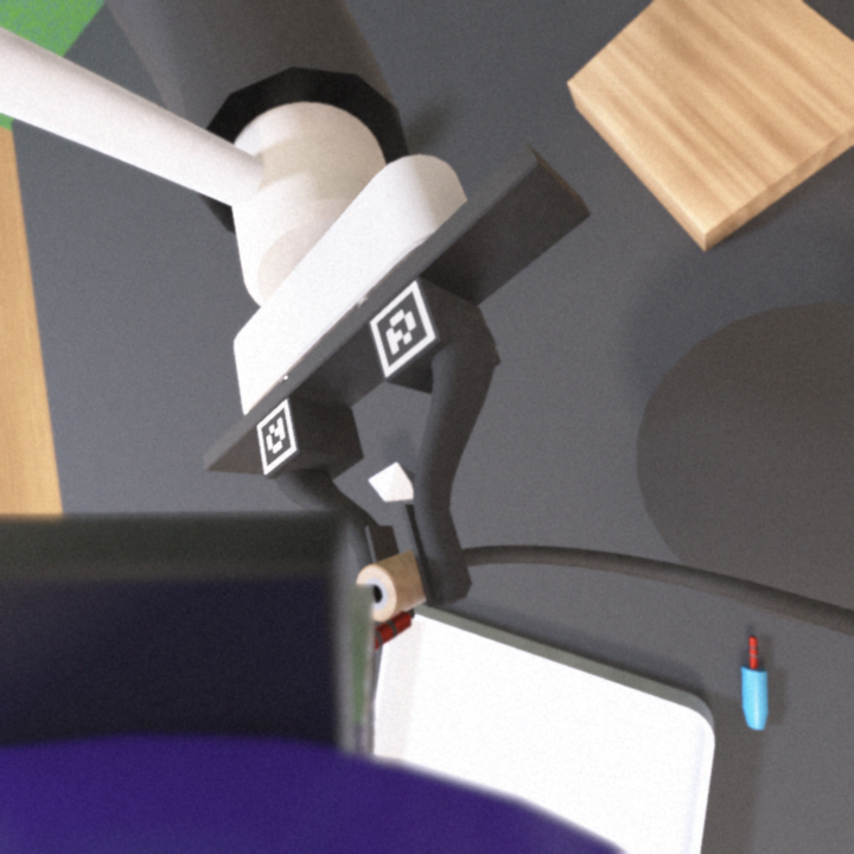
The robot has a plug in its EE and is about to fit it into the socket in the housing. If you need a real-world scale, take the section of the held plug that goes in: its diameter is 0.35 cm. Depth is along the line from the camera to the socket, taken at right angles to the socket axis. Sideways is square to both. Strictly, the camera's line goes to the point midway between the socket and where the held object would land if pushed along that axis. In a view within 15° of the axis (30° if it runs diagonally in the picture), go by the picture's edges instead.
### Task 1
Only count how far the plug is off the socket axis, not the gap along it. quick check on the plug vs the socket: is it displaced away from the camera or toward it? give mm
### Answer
toward the camera, 5.8 mm
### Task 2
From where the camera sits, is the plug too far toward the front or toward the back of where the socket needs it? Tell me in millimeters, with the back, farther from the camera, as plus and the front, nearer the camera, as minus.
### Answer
-5.8 mm
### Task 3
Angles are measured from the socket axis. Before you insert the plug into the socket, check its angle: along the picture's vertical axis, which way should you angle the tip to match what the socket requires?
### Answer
Down
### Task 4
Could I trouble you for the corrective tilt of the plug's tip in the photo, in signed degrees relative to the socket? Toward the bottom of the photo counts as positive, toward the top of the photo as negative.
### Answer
+4°
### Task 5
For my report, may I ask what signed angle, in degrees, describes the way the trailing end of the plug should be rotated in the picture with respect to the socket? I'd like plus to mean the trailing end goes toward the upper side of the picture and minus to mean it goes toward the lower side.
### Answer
+4°
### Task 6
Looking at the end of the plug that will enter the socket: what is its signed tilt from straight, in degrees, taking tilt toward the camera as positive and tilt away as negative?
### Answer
14°
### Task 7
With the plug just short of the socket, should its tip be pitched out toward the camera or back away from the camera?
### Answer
Back away from the camera
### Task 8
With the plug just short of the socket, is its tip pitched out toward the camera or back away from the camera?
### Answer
Out toward the camera
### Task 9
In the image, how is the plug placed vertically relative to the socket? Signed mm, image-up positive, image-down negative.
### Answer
-6.7 mm
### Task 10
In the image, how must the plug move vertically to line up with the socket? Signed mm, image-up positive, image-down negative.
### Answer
+6.7 mm
